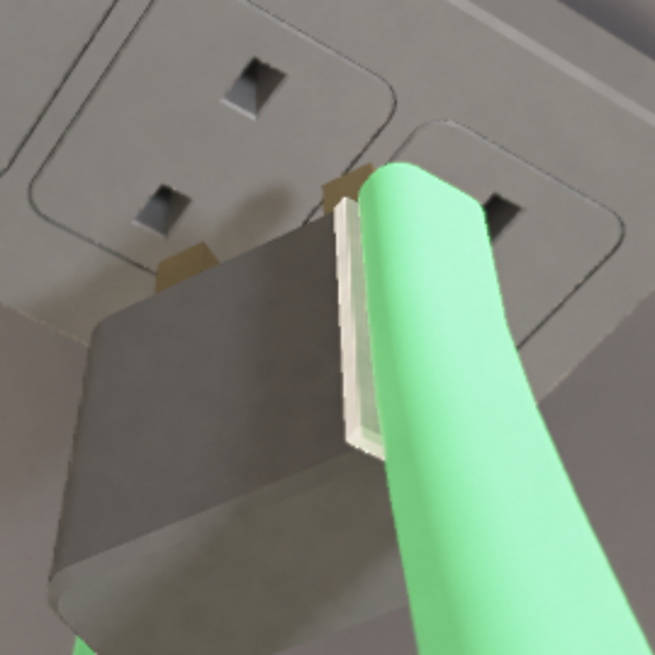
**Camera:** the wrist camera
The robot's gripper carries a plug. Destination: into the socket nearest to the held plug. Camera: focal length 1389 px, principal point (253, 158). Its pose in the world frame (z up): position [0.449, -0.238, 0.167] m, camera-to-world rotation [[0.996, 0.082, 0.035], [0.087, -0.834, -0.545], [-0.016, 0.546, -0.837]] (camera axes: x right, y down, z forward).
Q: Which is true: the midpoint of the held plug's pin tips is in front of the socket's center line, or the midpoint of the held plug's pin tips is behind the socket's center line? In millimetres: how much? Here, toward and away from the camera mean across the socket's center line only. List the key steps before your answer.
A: Leading end at (270, 223), socket at (207, 151)
Gap along the axis ≈ 16.1 mm
Pushed straight in, it lands at (271, 148)
Its miss has a component of 6.6 px toward the viewer
Scale that way ≈ 6.69 px/mm
Offset = 6.6 / 6.69 = 1.0 mm
So: In front, 1.0 mm

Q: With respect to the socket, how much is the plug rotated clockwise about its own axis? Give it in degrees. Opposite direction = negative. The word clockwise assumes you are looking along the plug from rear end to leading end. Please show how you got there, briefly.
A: Across its leading end, its midline runs from (167, 271) to (379, 172)
Matched to the socket, that would run from (206, 303) to (339, 136)
So it's rolled about 27° clockwise
So: 27

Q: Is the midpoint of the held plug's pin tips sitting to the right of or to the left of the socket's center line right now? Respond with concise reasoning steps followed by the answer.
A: Leading end at (270, 223), socket at (207, 151)
Gap along the axis ≈ 16.1 mm
Pushed straight in, it lands at (271, 148)
Its miss has a component of 63.5 px to the right
Scale that way ≈ 7.96 px/mm
Offset = 63.5 / 7.96 = 8.0 mm
So: Right

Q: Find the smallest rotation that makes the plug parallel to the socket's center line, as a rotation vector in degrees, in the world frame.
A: [0, 0, 0]

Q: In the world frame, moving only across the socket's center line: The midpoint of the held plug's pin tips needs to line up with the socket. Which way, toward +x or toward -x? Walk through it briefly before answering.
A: Move to the right ≈ -8.0 mm, along [1.00, 0.04, 0.00]
Move away from the viewer ≈ 1.0 mm, along [0.04, -1.00, 0.00]
x: -8.0 × 1.0 + 1.0 × 0.04 = -8.0 mm
So: -x

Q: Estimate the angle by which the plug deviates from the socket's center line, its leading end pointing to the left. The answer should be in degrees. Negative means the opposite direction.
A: 0

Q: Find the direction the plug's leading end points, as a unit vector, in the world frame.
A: [0.00, -0.01, -1.00]

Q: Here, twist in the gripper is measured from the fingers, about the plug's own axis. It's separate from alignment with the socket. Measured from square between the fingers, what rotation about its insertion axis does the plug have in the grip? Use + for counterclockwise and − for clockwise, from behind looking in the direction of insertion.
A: -27°

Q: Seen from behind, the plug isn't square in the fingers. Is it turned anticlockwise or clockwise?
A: clockwise

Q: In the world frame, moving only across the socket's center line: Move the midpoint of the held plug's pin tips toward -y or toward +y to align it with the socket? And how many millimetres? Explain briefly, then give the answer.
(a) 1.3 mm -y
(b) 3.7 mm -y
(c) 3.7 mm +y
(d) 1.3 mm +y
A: Move to the right ≈ -8.0 mm, along [1.00, 0.04, 0.00]
Move away from the viewer ≈ 1.0 mm, along [0.04, -1.00, 0.00]
y: -8.0 × 0.04 + 1.0 × -1.0 = -1.3 mm
So: a

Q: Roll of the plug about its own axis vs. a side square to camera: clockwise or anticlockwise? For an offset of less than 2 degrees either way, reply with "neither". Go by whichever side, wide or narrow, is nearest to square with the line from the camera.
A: Anticlockwise

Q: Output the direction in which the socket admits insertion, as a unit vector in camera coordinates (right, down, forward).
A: [0.02, -0.55, 0.84]

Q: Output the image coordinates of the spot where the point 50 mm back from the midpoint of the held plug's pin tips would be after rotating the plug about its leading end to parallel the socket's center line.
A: (267, 564)
